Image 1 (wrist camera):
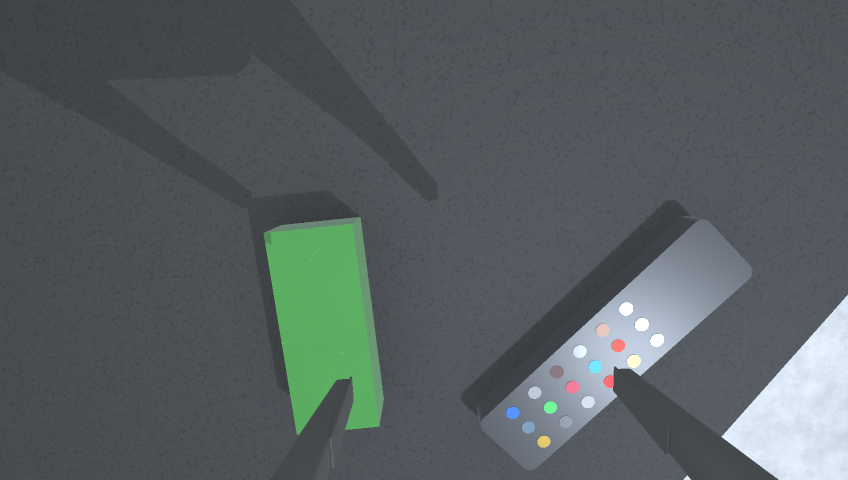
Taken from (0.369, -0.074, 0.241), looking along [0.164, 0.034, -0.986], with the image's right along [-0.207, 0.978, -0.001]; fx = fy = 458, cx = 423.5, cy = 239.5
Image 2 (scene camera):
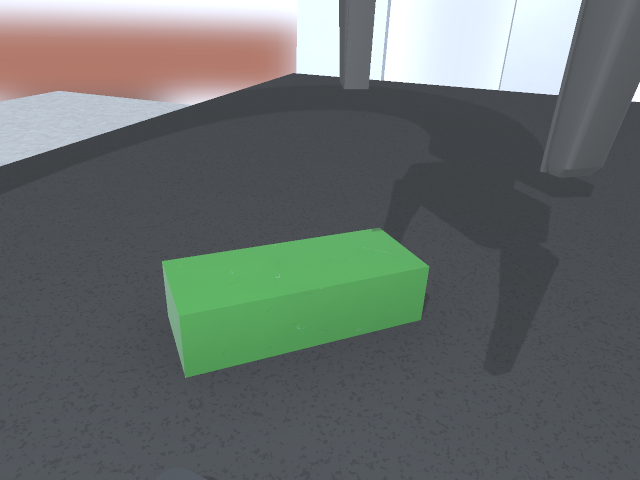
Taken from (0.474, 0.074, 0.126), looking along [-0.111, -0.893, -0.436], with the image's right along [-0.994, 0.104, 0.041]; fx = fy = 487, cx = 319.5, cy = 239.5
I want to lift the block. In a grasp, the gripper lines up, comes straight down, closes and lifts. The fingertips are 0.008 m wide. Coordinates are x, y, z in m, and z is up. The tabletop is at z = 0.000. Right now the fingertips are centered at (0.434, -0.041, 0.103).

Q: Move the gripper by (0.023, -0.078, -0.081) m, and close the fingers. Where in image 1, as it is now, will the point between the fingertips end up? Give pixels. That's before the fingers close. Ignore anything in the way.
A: (300, 317)

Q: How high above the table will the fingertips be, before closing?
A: 0.021 m

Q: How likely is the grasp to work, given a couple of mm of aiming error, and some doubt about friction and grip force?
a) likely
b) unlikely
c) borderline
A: a

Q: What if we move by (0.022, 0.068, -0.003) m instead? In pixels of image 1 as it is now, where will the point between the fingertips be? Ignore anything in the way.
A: (660, 476)

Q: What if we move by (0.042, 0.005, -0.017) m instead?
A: (465, 466)

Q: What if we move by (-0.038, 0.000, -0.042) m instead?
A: (491, 246)

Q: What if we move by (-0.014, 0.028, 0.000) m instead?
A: (577, 360)
